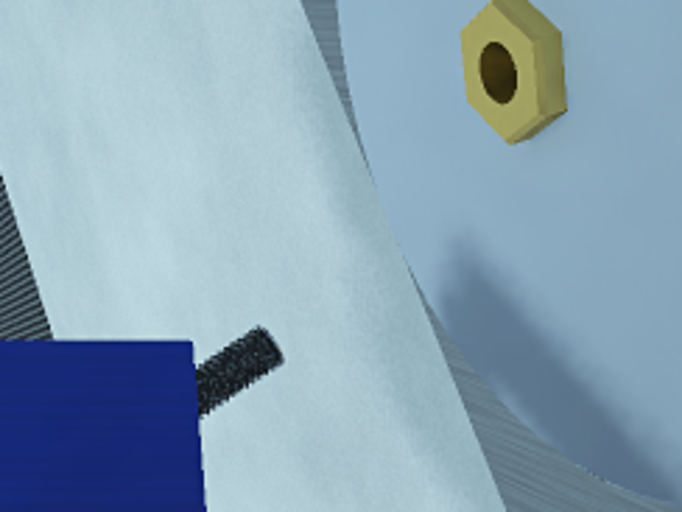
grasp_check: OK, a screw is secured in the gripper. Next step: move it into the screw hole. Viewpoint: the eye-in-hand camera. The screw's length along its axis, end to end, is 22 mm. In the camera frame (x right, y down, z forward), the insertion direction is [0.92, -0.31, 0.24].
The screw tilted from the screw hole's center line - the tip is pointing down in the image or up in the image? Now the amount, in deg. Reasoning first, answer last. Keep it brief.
Tip at [271, 344]
10 mm back along its center line: [170, 411]
If it were straight, that would be at [160, 381]
The difference has a component of 32.9 px down in the image
At about 12.45 px/mm, that's 32.9 / 12.45 = 2.6 mm
Its rear end leans asin(2.6 / 10) = 15° that way, so its tip points up in the image
So: 15° up
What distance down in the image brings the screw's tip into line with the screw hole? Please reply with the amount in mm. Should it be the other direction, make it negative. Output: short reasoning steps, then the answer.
Tip at [271, 344], screw hole at [498, 73]
Gap along the axis ≈ 13.6 mm
Pushed straight in, it lands at [415, 295]
Its miss has a component of 185.1 px down in the image
Scale that way ≈ 13.11 px/mm
Offset = 185.1 / 13.11 = 14.1 mm
So: -14.1
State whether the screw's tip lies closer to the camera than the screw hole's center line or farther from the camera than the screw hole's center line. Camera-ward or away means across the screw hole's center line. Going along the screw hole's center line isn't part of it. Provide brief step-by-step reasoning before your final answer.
Tip at [271, 344], screw hole at [498, 73]
Gap along the axis ≈ 13.6 mm
Pushed straight in, it lands at [415, 295]
Its miss has a component of 141.1 px farther from the camera
Scale that way ≈ 6.95 px/mm
Offset = 141.1 / 6.95 = 20.3 mm
So: farther
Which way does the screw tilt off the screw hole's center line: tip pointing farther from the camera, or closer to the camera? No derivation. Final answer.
closer
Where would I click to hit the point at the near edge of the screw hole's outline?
[515, 65]
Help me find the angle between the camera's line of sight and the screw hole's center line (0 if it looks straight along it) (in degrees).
57
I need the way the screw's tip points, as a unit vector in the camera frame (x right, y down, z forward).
[0.83, -0.55, 0.09]
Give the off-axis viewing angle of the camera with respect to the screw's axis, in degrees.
76
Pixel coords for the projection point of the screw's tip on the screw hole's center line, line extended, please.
[326, 124]
